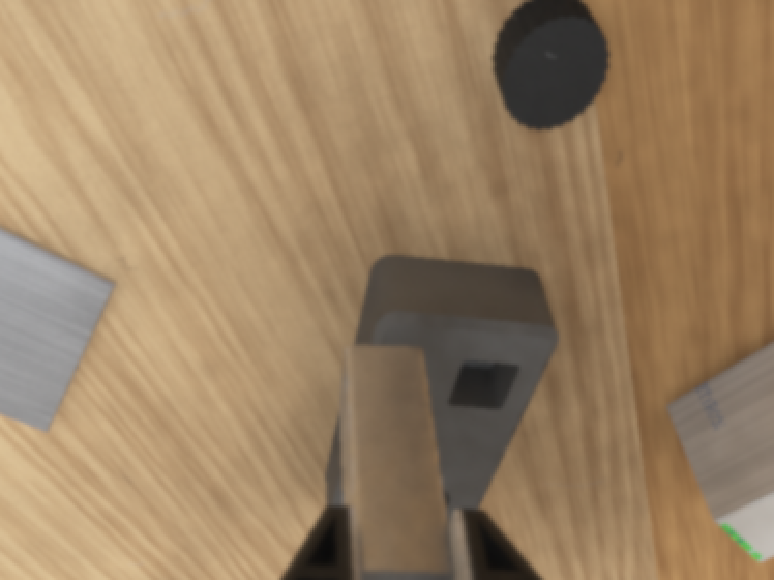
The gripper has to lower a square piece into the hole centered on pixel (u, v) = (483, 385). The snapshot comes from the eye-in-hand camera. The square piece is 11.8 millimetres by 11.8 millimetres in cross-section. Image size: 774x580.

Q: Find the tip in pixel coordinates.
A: x=379, y=377
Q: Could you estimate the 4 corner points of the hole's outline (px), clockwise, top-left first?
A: x=463, y=359, x=521, y=365, x=501, y=410, x=446, y=404
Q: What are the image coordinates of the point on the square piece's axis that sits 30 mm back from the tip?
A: x=393, y=526
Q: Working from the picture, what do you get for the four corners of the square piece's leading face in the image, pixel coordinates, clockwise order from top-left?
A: x=345, y=344, x=424, y=346, x=411, y=407, x=338, y=405
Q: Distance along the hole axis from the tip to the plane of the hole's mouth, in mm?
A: 32.3 mm
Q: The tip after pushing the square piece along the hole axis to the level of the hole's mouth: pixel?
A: x=369, y=259
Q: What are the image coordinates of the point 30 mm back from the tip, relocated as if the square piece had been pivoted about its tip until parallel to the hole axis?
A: x=393, y=525
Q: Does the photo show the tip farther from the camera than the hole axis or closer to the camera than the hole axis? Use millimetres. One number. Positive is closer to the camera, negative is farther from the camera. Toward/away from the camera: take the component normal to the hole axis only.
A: 34.8
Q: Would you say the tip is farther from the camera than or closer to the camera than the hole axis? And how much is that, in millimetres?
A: Closer, 34.8 mm
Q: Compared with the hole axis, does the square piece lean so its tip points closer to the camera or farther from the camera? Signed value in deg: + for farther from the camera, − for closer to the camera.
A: 0
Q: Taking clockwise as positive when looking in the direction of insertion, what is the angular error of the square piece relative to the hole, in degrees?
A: -5°
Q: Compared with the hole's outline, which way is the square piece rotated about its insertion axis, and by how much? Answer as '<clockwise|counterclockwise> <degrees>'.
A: counterclockwise 5
